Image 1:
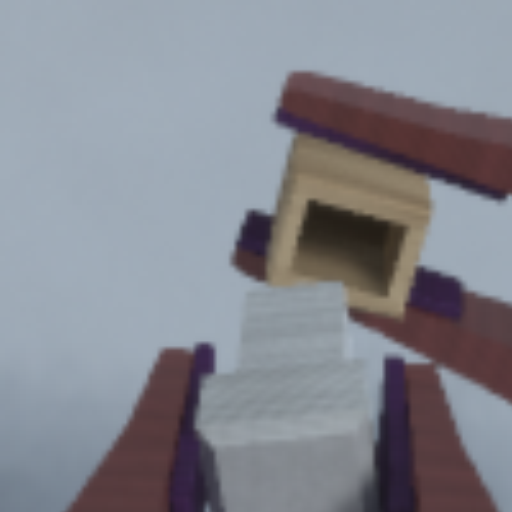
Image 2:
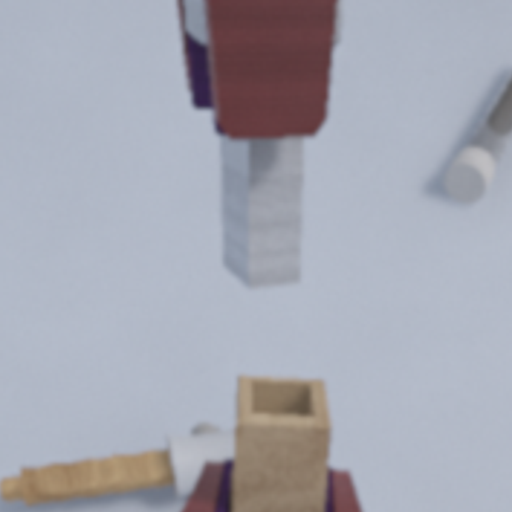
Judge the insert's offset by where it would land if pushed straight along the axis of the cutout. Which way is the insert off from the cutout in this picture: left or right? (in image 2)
left

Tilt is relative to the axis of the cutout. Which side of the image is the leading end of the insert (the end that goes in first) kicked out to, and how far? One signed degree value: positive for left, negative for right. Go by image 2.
-2°

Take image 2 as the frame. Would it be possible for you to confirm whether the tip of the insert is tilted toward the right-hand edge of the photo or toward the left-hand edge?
It is tilted toward the right-hand edge.

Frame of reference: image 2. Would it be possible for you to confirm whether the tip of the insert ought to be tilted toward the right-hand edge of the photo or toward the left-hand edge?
It ought to be tilted toward the left-hand edge.

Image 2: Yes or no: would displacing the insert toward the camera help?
Yes

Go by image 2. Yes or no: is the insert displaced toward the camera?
No

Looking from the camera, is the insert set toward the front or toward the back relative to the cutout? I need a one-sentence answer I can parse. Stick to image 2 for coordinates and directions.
It is set toward the back.

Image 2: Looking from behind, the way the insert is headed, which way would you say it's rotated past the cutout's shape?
Counterclockwise.

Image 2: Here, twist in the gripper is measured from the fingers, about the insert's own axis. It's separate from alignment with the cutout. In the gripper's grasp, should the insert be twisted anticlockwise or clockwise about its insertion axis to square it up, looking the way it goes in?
Clockwise
